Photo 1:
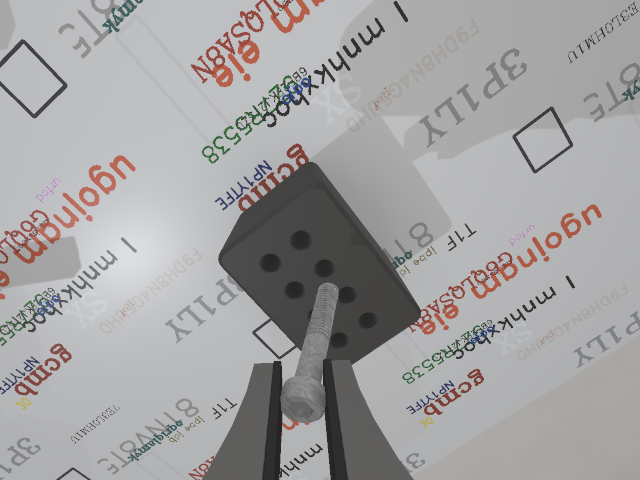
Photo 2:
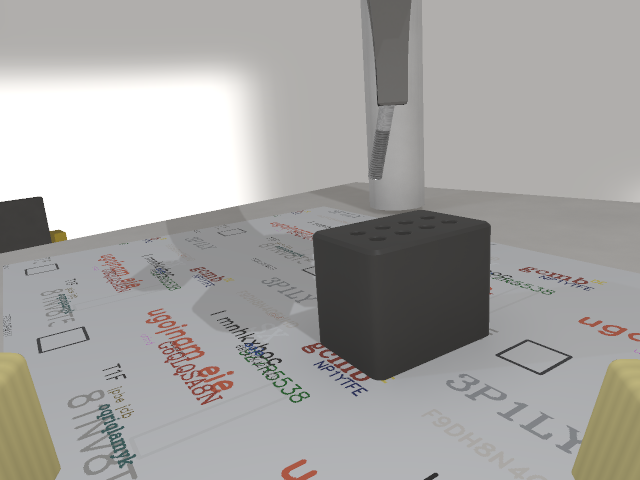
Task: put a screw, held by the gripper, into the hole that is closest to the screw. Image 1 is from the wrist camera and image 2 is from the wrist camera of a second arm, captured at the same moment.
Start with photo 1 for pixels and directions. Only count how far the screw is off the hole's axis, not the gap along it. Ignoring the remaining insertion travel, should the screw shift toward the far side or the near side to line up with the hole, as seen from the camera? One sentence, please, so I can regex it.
It should shift toward the far side.

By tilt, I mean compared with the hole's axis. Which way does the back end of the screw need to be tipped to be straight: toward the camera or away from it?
The back end needs to be tipped toward the camera.

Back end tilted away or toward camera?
away

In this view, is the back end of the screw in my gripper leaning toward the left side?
Yes
